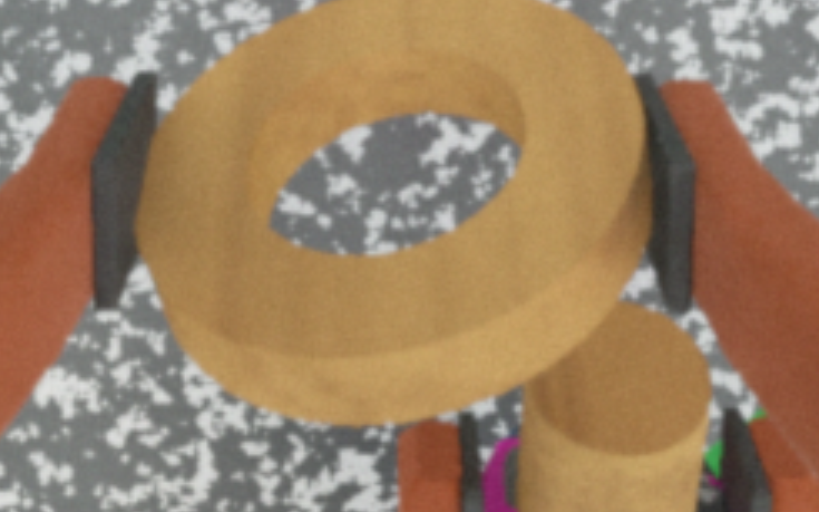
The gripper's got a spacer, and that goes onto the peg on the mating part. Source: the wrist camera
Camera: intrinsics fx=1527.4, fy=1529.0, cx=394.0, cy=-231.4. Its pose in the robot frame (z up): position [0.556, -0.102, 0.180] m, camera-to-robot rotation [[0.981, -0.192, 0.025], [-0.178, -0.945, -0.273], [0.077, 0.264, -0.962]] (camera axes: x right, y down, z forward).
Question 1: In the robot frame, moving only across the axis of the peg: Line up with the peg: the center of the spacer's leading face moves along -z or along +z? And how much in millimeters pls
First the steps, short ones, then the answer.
Move right ≈ 17.5 mm, along [0.96, -0.20, 0.18]
Move to the far side ≈ -1.4 mm, along [0.23, 0.21, -0.95]
z: 17.5 × 0.18 + -1.4 × -0.95 = 4.5 mm
Final answer: 4.5 mm +z
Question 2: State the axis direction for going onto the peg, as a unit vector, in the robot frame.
[-0.16, -0.96, -0.24]
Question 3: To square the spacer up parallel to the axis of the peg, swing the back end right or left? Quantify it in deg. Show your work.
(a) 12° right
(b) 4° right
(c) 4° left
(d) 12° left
Leading end at (402, 210)
10 mm back along its center line: (375, 112)
If it were straight, that would be at (403, 111)
The difference has a component of 27.8 px left
At about 13.53 px/mm, that's 27.8 / 13.53 = 2.1 mm
Its back end leans asin(2.1 / 10) = 12° that way, so its leading end points right
Final answer: a
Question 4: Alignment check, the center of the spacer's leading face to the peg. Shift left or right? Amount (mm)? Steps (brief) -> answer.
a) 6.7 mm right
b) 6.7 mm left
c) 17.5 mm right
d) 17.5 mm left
Leading end at (402, 210), peg at (618, 374)
Gap along the axis ≈ 14.4 mm
Pushed straight on, it lands at (401, 338)
Its miss has a component of 218.4 px left
Scale that way ≈ 12.49 px/mm
Offset = 218.4 / 12.49 = 17.5 mm
Final answer: c
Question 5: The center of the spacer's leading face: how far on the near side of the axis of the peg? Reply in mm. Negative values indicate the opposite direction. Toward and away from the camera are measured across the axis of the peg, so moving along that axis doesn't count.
-1.4
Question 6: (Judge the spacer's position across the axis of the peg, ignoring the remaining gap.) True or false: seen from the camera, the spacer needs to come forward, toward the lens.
True
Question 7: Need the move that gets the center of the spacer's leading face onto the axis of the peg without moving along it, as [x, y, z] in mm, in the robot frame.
[16.5, -3.9, 4.6]
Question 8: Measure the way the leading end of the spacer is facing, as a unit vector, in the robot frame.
[0.05, -0.98, -0.21]
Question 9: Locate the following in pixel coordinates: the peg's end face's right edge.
(712, 383)
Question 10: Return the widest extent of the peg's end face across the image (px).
190
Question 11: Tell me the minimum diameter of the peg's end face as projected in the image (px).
152
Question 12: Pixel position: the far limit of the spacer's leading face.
(425, 45)
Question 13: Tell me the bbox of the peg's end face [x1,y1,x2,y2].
[525, 300, 712, 455]
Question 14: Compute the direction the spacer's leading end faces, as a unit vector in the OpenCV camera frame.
[0.20, 0.86, 0.47]
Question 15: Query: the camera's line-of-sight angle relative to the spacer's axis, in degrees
46
